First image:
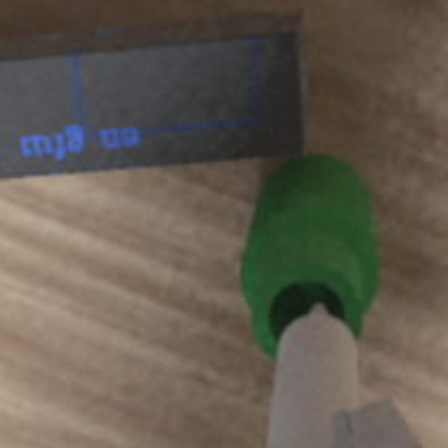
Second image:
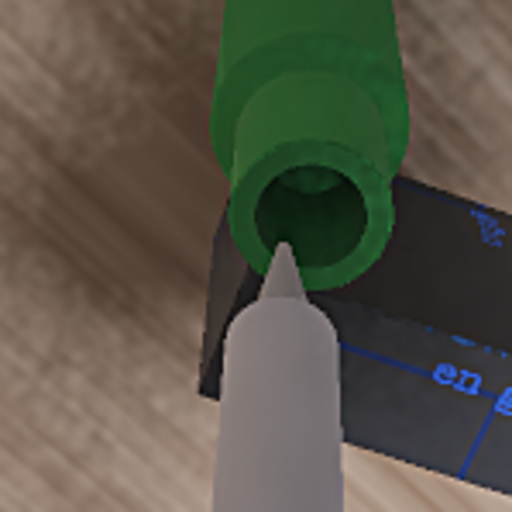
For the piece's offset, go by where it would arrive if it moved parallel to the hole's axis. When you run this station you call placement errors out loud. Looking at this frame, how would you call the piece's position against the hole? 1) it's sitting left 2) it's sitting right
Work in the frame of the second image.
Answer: 1
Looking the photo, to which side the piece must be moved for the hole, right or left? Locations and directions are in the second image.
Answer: Right
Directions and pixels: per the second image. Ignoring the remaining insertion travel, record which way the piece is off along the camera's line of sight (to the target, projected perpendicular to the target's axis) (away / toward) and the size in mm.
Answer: Away, 2 mm
